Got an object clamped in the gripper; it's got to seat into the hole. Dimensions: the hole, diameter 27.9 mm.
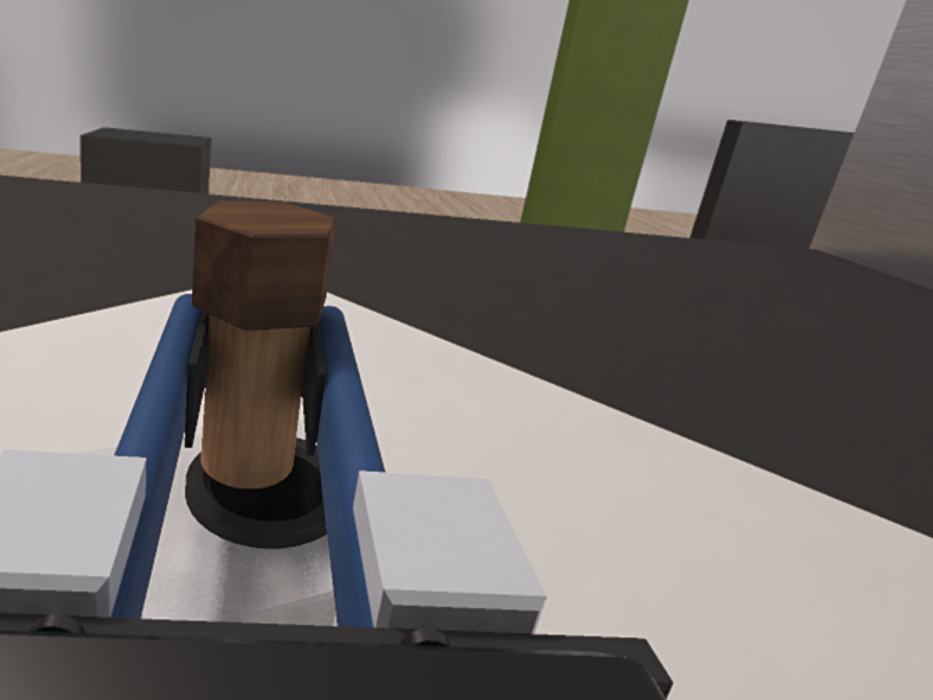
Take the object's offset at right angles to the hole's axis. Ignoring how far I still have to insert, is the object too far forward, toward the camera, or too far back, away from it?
It's too far back.
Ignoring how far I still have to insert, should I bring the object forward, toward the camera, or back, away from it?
I should bring it forward.
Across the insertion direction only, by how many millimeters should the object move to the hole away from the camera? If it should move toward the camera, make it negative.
-3 mm
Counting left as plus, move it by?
-6 mm
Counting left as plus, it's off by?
6 mm
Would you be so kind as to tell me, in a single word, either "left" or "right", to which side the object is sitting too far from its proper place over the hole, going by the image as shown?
left
